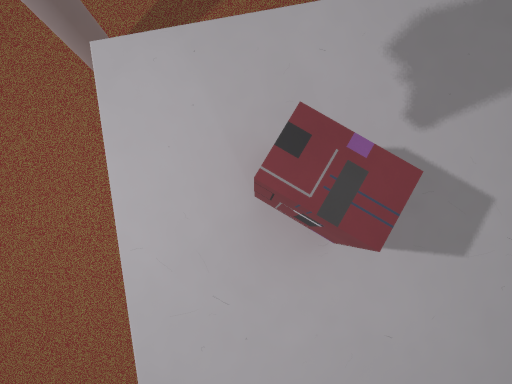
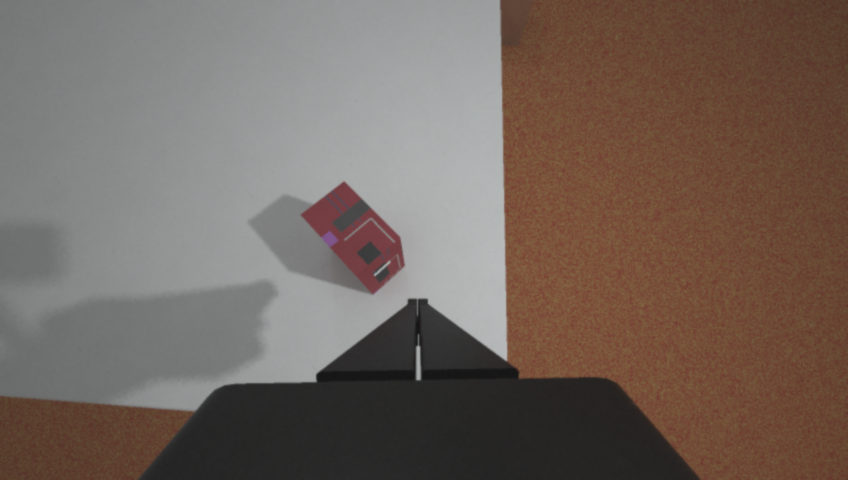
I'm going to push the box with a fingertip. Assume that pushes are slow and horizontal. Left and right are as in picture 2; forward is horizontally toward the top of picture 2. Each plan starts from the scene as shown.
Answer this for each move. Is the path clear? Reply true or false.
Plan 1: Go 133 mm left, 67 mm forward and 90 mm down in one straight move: true
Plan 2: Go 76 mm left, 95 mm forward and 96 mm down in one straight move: false
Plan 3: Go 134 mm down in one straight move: true
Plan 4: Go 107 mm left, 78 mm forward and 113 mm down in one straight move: false
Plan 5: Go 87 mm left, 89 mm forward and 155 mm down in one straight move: false
